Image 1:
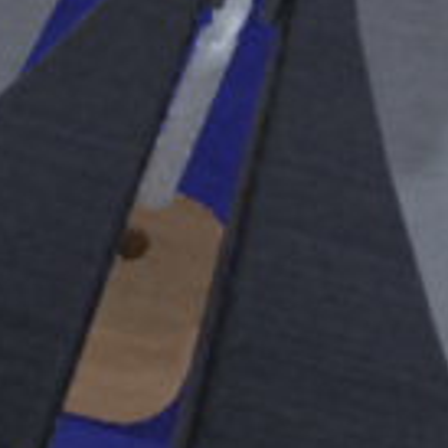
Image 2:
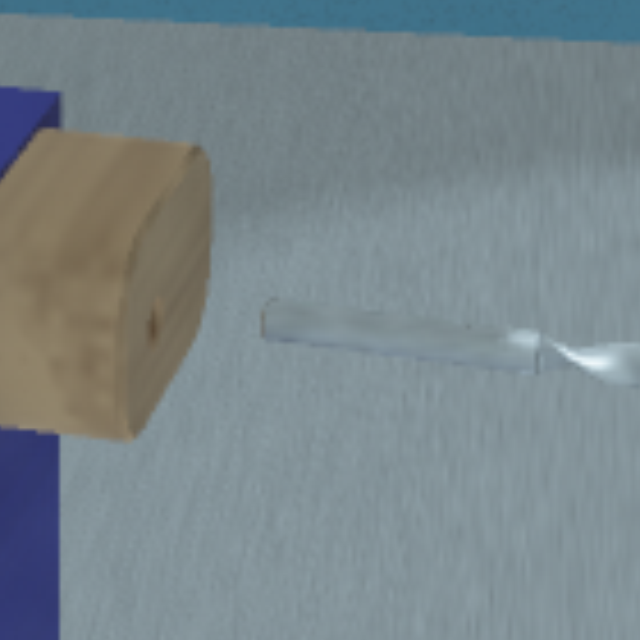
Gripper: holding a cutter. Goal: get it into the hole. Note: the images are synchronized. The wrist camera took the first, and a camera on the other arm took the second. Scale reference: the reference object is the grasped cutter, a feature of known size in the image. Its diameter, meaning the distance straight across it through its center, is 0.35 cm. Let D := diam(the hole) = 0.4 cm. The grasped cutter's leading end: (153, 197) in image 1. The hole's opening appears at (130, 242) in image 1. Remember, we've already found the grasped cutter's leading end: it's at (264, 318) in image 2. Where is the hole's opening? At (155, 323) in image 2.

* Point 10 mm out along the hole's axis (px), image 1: (153, 175)
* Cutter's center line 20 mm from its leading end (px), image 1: (212, 53)
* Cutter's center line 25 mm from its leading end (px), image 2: (575, 358)
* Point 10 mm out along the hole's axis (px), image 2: (276, 338)
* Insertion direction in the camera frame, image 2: [-0.96, -0.10, 0.26]
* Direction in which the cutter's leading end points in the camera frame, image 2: [-0.95, -0.11, 0.30]
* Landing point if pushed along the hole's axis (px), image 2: (153, 305)
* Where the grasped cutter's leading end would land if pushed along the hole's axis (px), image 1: (132, 258)

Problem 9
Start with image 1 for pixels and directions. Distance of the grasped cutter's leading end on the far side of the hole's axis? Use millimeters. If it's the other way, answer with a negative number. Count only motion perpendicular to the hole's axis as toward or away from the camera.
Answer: -2

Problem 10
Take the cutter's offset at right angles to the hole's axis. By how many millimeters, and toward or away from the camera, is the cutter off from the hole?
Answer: 2 mm toward the camera.

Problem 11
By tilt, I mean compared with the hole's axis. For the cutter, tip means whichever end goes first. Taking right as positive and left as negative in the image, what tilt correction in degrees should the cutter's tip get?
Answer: 2°

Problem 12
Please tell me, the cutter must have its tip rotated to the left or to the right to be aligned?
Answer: To the right.
